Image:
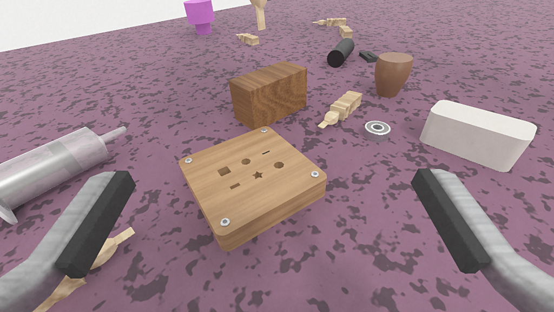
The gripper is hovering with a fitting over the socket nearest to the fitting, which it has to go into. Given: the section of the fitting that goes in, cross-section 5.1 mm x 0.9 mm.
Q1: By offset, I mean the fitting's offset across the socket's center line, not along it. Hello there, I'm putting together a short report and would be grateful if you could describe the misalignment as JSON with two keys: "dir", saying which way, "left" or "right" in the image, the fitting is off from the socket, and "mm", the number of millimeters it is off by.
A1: {"dir": "right", "mm": 3.7}

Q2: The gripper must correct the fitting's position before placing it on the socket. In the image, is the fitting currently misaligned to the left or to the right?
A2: To the right

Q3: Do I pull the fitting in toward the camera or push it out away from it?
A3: Pull it in toward the camera, 2.2 mm.

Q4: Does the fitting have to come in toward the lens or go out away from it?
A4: in

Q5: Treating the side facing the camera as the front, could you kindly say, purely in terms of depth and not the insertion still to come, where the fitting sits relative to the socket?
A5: Behind it
